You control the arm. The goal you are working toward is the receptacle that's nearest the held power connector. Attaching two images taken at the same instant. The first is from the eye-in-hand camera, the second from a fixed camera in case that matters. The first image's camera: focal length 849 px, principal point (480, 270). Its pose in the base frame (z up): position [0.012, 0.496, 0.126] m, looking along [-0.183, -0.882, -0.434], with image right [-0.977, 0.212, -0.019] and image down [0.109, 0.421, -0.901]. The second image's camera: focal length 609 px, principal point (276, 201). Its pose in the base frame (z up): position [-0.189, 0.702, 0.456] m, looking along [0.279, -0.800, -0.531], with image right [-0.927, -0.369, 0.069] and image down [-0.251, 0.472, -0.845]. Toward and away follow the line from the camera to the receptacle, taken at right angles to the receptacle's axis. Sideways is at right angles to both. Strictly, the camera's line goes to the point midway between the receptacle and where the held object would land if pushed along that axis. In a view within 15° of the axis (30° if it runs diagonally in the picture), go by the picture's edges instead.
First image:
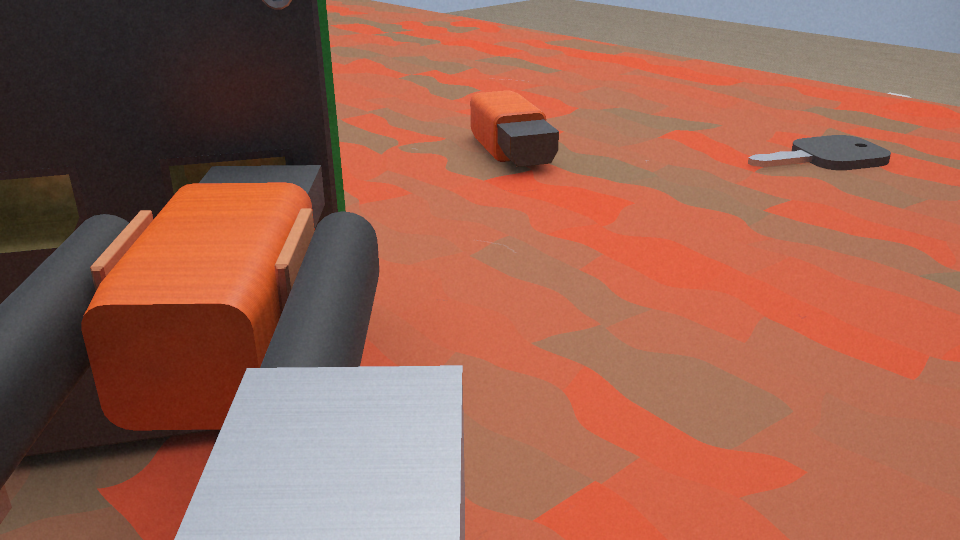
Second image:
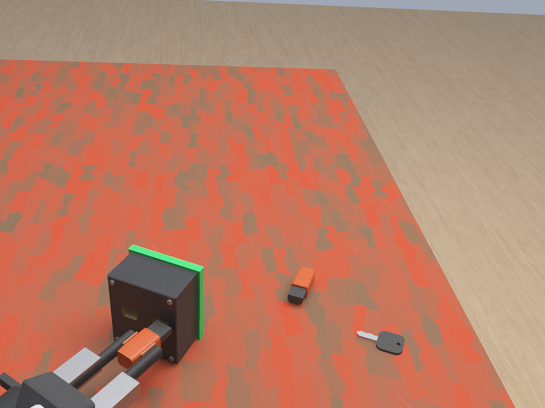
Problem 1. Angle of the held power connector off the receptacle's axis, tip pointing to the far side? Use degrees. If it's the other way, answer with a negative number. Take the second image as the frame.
-6.7
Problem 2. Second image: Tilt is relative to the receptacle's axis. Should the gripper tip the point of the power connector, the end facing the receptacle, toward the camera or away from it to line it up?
Away from it
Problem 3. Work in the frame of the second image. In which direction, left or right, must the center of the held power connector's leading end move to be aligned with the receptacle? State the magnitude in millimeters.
5.0 mm left
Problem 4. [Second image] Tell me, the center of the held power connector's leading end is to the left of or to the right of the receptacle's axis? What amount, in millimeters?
5.0 mm right
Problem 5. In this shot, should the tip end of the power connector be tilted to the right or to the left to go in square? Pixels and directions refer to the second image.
It should be tilted to the left.
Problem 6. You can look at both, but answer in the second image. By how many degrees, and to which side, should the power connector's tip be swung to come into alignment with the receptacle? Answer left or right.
9.7 degrees, left
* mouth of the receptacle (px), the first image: (232, 196)
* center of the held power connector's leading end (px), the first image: (271, 197)
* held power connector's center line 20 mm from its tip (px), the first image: (239, 255)
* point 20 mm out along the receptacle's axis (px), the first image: (226, 248)
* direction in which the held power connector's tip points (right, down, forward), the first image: [-0.01, -0.45, 0.89]
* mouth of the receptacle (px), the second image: (160, 324)
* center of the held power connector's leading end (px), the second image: (164, 328)
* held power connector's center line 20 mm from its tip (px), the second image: (148, 342)
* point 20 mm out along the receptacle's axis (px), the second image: (148, 339)
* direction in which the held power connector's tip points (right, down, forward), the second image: [0.55, -0.43, 0.72]
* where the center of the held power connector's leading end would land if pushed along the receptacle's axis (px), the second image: (166, 326)
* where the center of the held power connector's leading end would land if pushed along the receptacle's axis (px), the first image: (271, 191)
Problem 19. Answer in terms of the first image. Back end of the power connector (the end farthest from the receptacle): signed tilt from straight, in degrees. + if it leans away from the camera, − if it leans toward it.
3.4°
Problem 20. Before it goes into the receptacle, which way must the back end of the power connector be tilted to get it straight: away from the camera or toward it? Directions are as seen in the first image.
The back end must be tilted 3.4° toward the camera.
